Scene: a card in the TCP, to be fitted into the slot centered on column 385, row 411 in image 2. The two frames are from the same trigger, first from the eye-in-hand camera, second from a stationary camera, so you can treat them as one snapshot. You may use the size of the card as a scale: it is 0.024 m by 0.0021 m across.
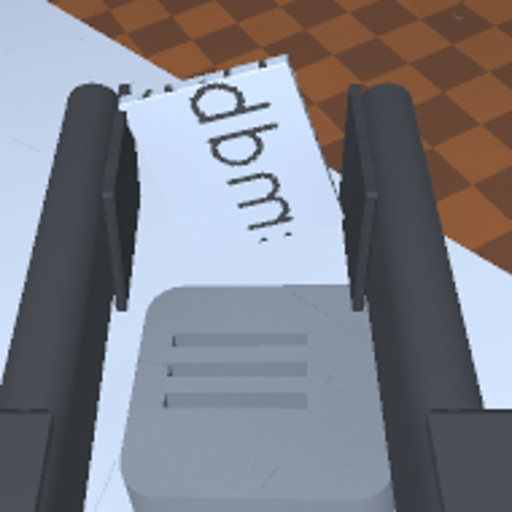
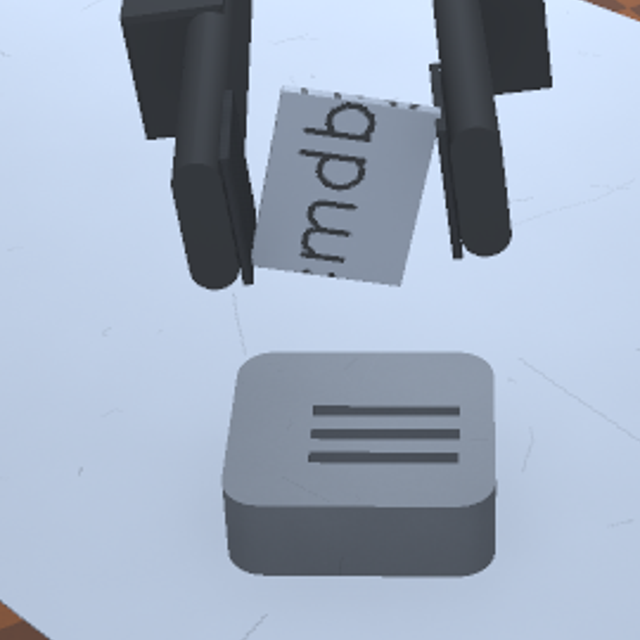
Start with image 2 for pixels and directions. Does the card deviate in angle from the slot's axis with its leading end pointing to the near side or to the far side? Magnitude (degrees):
0°
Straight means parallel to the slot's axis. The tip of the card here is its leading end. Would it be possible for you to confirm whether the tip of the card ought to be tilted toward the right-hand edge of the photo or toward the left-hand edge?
It ought to be tilted toward the right-hand edge.
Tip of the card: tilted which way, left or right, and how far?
12° to the left
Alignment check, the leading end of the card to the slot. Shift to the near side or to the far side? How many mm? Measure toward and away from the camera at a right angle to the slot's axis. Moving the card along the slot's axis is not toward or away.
far side, 6 mm
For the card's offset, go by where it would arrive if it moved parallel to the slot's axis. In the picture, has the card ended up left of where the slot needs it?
Yes
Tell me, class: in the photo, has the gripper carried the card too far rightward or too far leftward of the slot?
It has carried it too far leftward.
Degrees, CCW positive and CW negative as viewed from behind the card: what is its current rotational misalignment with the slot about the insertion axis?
4°
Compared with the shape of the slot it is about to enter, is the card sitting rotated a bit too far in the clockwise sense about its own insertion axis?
No
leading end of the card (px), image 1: (270, 235)
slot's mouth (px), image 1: (235, 400)
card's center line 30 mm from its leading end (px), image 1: (206, 90)
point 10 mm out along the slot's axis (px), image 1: (228, 365)
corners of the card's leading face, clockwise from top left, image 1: (197, 246), (345, 213), (346, 223), (196, 256)
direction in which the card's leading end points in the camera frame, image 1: [0.31, 0.78, 0.55]
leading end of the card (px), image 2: (325, 273)
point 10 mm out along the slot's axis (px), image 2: (384, 363)
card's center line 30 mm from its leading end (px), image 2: (359, 110)
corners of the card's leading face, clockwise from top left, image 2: (249, 259), (400, 279), (400, 287), (249, 266)
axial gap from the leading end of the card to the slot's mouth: 33 mm
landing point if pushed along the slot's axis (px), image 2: (333, 436)
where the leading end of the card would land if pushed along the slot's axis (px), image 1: (285, 365)
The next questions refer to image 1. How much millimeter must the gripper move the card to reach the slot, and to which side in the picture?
9 mm to the left
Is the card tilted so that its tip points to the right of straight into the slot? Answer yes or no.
yes
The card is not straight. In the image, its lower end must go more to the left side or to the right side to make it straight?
left
